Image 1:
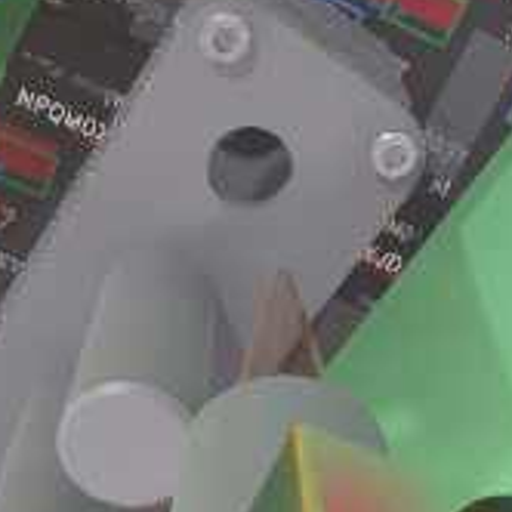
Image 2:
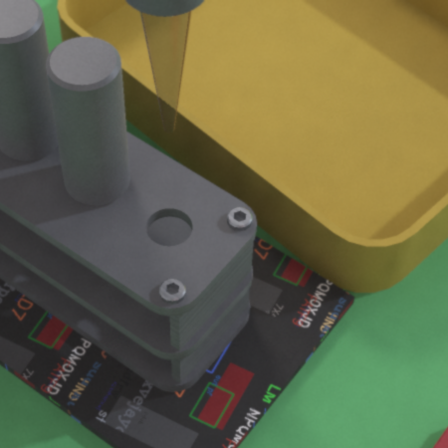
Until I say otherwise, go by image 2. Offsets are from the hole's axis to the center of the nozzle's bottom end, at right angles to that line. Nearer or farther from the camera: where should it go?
farther

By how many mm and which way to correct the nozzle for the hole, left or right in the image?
0.7 mm left

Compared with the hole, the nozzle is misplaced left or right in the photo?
Right

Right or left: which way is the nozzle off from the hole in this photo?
It's off to the right.
